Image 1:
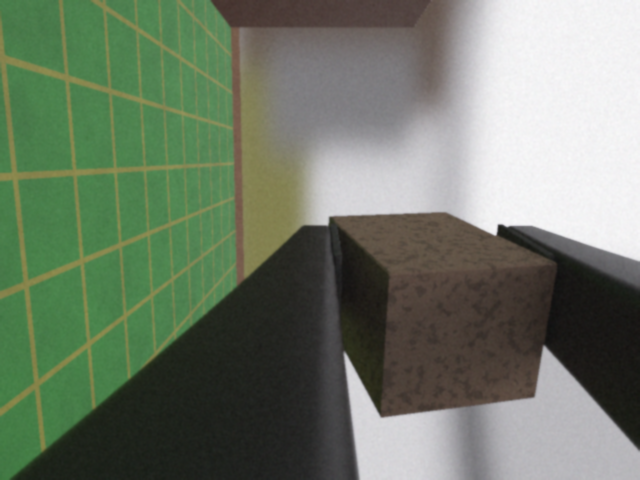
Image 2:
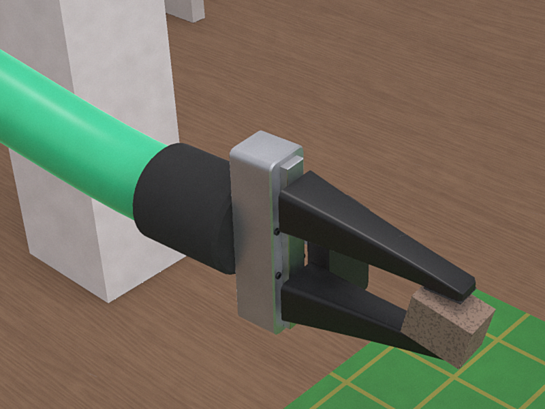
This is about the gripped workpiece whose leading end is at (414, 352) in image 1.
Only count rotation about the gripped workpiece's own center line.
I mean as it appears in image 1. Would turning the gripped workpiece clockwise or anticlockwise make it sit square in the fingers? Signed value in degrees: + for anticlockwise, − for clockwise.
-12
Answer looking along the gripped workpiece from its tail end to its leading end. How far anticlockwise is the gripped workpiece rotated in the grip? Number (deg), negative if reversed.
12
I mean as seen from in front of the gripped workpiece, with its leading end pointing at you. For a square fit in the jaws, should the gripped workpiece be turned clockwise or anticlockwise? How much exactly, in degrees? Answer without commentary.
12° anticlockwise
